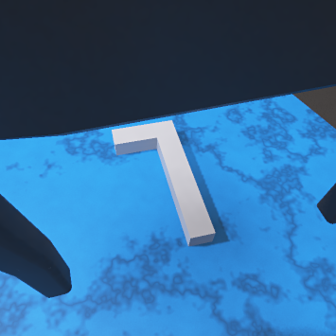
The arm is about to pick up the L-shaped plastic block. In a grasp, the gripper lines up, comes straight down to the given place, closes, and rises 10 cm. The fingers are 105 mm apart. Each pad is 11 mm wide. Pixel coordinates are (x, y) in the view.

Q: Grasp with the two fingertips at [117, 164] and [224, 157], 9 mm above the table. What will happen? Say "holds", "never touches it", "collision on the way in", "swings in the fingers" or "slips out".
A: holds
